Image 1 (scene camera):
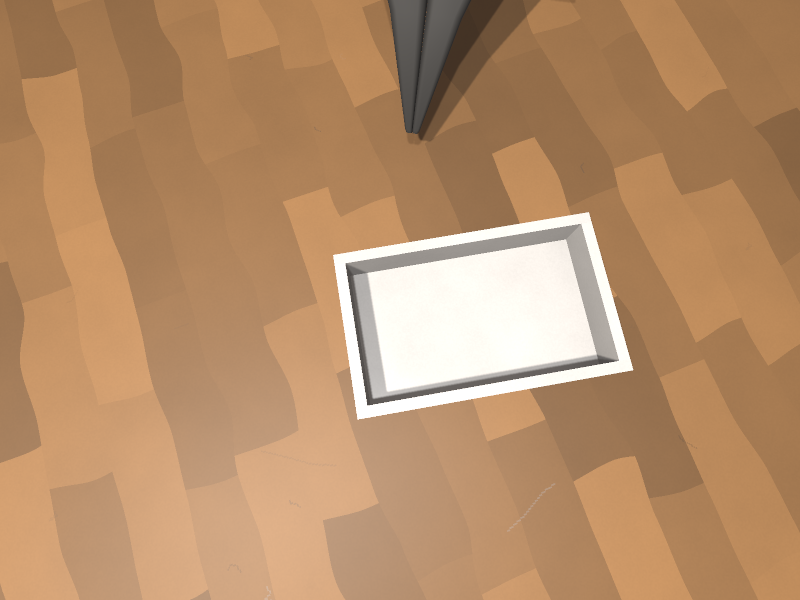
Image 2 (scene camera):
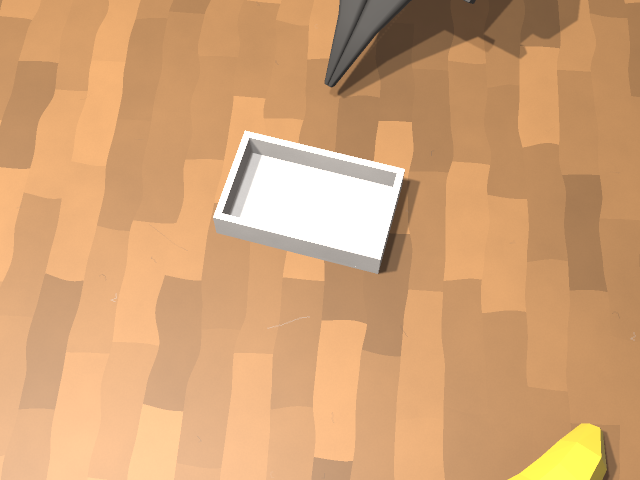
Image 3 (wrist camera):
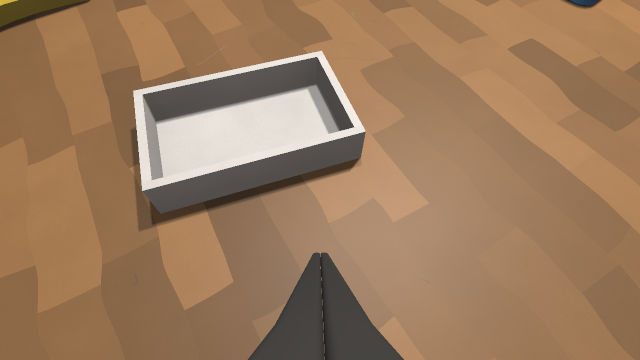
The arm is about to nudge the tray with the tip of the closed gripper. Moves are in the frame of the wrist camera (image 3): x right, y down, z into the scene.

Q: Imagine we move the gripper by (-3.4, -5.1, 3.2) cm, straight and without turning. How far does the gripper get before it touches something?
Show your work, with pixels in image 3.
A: Path of the gripper's tip: (320, 258) to (247, 134)
Height above the table: 1.5 cm to 1.5 cm
After 4.7 cm, a finger hits the tray at (262, 163).
Answer: About 4.7 cm

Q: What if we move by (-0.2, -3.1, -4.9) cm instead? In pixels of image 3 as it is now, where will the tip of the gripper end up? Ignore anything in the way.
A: (314, 176)

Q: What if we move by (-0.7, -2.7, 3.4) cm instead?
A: (306, 185)
